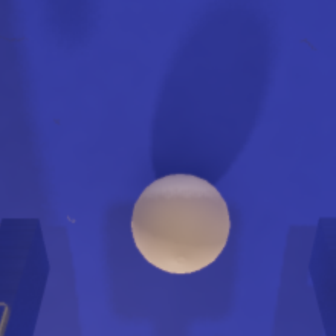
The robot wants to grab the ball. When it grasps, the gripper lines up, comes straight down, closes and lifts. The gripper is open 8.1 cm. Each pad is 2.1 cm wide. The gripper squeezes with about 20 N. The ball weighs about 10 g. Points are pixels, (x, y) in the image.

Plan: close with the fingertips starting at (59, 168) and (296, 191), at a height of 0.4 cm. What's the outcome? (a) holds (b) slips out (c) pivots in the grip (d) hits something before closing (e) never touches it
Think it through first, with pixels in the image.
Way in: clear.
The fingers overlap it by 2.8 cm from their tips.
Width at the pads: 3.1 cm
Once gripped, the pads press on it head-on.
Weight: about 10 g
Center of mass: (180, 222), 0.7 cm horizontally from the middle of where it's gripped
The pads can hold that.
Answer: a
